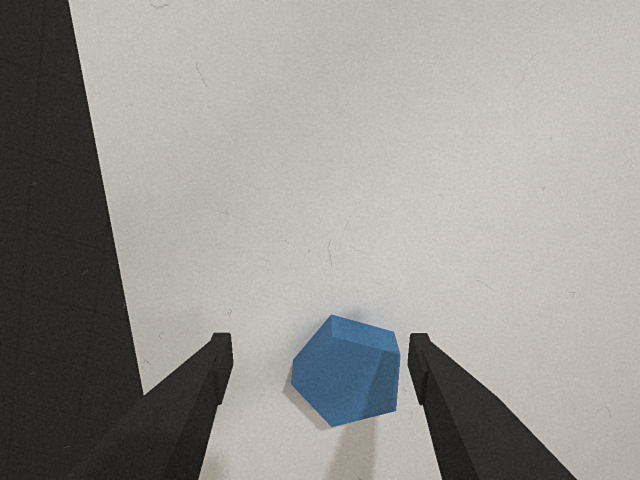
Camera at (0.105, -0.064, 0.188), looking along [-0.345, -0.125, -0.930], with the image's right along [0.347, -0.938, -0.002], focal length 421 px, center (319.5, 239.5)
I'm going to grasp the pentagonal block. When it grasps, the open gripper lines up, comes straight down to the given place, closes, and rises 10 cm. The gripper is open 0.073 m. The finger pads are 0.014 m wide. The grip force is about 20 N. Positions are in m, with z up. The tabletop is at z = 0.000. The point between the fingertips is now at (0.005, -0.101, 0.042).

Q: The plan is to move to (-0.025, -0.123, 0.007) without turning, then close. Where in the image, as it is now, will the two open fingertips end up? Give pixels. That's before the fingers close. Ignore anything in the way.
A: (271, 364) and (411, 365)

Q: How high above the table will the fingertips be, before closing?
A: 0.007 m

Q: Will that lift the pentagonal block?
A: Yes

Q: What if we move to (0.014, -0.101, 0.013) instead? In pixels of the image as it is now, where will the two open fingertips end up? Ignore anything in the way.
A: (250, 295) and (405, 295)

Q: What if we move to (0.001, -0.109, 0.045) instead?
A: (249, 366) and (424, 366)

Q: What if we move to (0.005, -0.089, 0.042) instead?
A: (206, 340) and (383, 341)

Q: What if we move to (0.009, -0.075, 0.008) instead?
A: (196, 282) and (348, 283)

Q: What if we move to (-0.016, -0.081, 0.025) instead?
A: (187, 349) and (344, 349)

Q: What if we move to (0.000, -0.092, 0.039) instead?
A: (211, 347) and (383, 347)

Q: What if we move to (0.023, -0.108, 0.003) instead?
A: (274, 274) and (423, 274)
